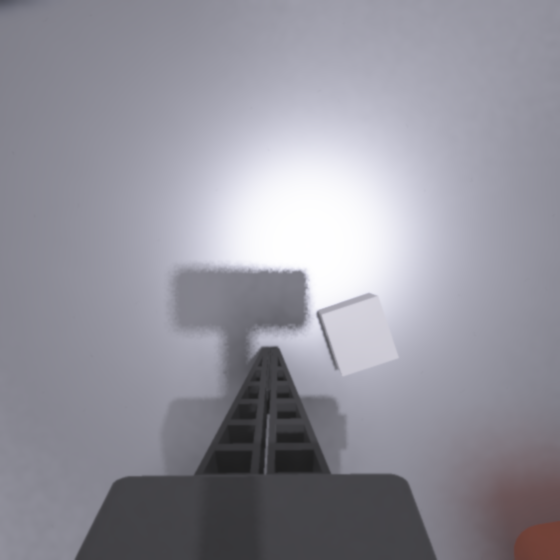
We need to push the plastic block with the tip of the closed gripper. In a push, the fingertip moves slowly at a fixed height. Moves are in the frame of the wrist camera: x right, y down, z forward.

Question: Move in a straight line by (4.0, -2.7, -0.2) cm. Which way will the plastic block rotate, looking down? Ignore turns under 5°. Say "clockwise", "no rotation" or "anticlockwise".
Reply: clockwise

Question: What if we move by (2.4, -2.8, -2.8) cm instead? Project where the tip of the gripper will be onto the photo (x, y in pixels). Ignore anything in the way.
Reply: (315, 320)

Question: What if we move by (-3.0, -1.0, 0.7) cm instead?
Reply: (226, 340)
